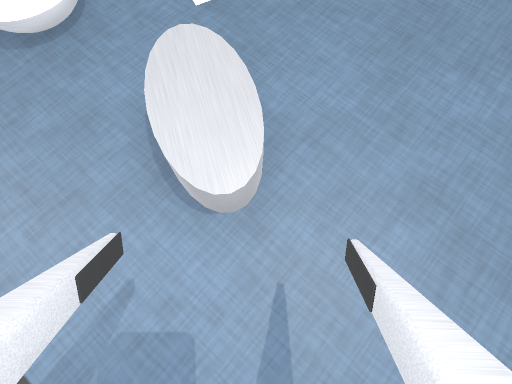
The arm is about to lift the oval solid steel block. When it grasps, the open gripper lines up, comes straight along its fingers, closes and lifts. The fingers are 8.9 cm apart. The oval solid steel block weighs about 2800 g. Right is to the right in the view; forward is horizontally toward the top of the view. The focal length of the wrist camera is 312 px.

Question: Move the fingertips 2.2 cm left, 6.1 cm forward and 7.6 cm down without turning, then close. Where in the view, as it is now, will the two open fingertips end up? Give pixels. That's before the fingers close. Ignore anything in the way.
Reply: [148, 179] and [275, 182]

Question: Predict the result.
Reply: It slips out of the fingers as they lift.
